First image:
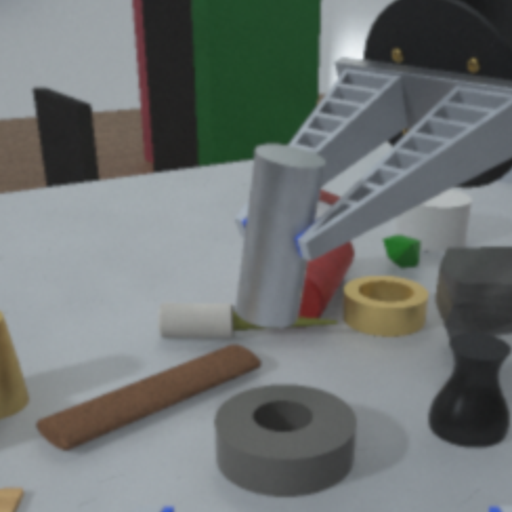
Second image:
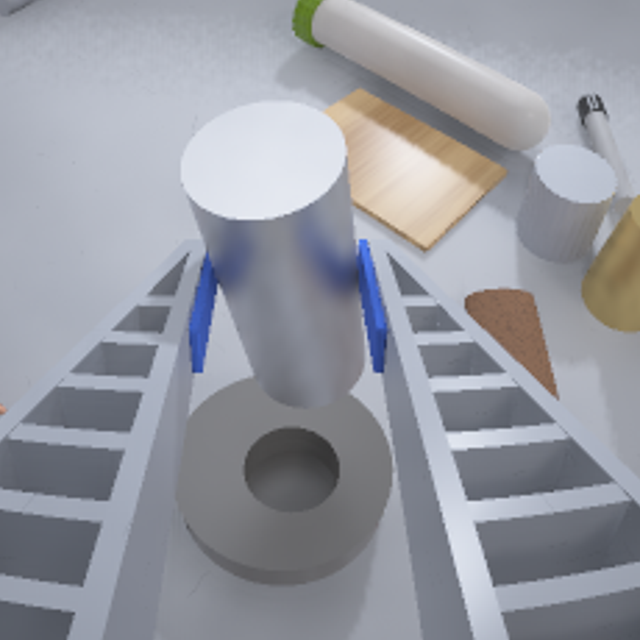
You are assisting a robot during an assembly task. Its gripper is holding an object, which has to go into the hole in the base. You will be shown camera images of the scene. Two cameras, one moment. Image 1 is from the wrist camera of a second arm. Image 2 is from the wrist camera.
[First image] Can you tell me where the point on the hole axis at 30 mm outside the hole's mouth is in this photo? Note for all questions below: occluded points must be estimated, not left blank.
[283, 344]

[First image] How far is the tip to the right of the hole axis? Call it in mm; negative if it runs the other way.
-6.2

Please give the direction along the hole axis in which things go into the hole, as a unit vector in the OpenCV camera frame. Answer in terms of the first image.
[-0.04, 0.86, 0.50]

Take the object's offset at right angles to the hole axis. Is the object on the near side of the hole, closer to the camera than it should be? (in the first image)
Yes

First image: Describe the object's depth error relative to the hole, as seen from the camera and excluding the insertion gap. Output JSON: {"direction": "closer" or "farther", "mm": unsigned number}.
{"direction": "closer", "mm": 1.8}

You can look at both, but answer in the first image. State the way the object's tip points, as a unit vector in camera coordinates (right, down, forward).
[-0.18, 0.83, 0.53]

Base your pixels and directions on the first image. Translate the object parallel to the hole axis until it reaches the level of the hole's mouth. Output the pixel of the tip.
[266, 418]

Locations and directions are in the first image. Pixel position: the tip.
[266, 312]

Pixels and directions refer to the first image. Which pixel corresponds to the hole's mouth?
[283, 415]

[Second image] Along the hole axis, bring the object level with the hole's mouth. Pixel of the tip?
[304, 448]

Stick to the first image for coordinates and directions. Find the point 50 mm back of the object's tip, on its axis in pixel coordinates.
[288, 171]

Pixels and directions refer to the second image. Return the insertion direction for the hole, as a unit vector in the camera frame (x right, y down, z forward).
[0.00, 0.76, 0.65]

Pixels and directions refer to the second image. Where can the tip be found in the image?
[308, 356]

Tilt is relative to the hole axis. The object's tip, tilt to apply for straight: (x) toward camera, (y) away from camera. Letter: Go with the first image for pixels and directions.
x

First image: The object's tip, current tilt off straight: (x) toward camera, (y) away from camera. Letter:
y

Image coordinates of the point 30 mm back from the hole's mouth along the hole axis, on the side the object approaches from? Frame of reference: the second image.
[292, 413]

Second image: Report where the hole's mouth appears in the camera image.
[291, 468]

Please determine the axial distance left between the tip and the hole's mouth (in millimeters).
43.4 mm

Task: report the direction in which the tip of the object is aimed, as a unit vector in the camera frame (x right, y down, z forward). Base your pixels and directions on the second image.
[0.13, 0.72, 0.68]

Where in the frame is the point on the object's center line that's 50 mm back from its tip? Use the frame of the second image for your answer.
[267, 181]

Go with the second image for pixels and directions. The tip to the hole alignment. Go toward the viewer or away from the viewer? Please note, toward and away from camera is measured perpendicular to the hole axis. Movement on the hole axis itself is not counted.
toward

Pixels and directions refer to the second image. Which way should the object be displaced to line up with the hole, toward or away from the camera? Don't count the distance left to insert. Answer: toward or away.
toward
